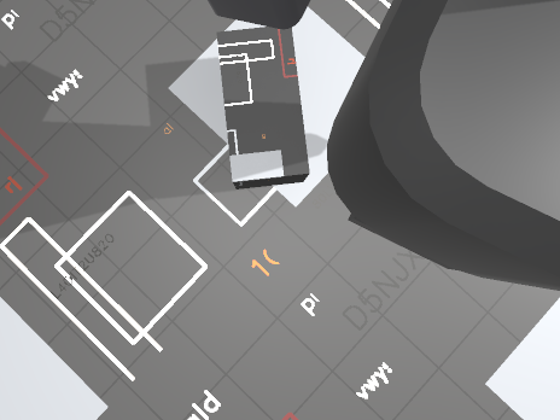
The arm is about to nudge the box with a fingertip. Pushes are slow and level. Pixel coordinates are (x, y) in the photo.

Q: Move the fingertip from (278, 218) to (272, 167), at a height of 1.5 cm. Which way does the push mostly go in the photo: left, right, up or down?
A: up

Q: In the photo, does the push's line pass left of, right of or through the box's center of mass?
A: Through it

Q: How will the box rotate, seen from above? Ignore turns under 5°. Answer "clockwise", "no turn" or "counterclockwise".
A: no turn
